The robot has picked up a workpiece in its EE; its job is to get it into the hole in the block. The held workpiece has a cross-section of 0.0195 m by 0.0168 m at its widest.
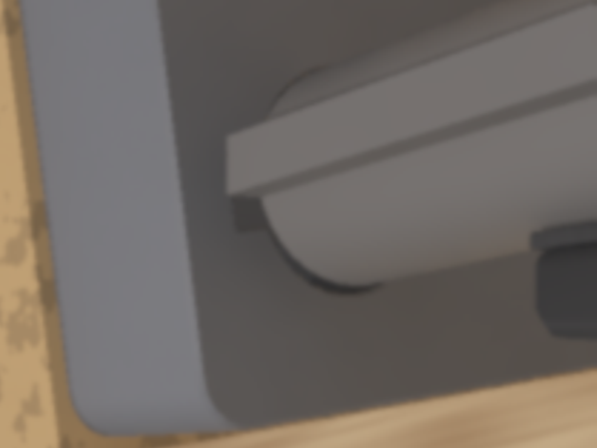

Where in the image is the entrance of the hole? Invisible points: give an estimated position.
[345, 180]
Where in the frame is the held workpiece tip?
[342, 178]
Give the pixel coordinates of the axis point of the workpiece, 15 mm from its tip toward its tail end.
[483, 136]
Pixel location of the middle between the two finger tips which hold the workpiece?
[568, 107]
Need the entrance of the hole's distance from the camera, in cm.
16.6 cm
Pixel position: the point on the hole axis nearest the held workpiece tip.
[387, 172]
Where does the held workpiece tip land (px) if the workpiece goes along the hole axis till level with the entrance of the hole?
[301, 186]
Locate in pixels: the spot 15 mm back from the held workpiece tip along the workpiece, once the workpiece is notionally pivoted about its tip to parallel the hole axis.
[504, 146]
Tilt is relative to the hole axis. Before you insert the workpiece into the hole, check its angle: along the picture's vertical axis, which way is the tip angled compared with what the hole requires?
Down
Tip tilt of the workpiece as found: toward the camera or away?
As found, the tip is tilted 7° away from the camera.
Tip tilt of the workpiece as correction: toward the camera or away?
As correction, the tip should be tilted 7° toward the camera.
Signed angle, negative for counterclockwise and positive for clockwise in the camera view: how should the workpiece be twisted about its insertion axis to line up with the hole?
-10°
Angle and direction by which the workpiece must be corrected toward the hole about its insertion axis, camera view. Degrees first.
10° counterclockwise
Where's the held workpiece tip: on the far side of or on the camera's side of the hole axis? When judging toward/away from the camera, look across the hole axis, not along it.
Camera's side
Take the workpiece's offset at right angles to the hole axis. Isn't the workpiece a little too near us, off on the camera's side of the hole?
Yes
